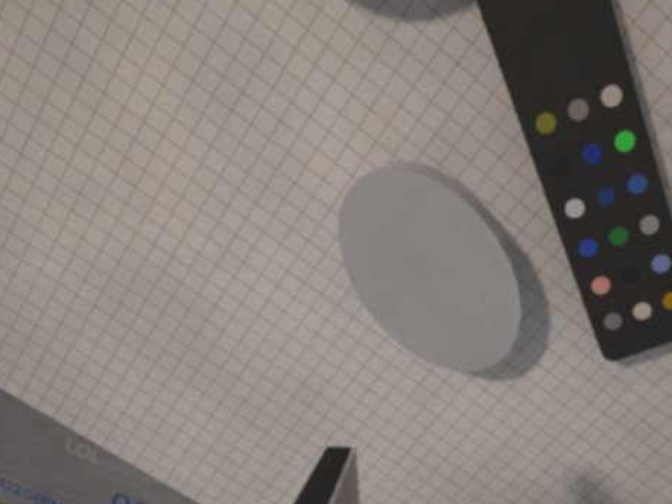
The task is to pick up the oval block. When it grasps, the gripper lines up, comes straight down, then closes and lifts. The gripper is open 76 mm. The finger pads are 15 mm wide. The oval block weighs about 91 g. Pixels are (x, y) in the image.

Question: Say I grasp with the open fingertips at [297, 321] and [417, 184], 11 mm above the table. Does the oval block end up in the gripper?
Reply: No
